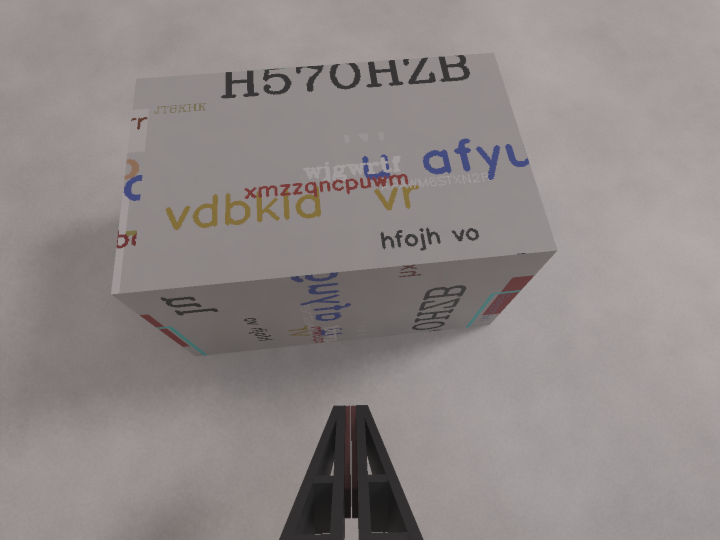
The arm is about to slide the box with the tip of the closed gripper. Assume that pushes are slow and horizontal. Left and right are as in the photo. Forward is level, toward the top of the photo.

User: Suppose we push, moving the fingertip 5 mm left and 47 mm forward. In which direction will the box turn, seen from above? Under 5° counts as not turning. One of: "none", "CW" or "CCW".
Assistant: none

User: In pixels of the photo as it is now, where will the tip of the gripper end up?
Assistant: (334, 242)

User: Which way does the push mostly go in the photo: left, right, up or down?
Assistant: up

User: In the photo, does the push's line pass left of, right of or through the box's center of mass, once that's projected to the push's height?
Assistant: Through it

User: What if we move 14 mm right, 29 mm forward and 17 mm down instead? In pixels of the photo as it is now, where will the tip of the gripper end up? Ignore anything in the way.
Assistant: (397, 324)

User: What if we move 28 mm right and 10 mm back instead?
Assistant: (473, 465)

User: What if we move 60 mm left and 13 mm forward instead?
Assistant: (113, 362)

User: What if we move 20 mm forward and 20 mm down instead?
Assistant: (351, 355)

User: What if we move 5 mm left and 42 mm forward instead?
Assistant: (335, 259)

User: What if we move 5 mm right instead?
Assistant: (370, 418)
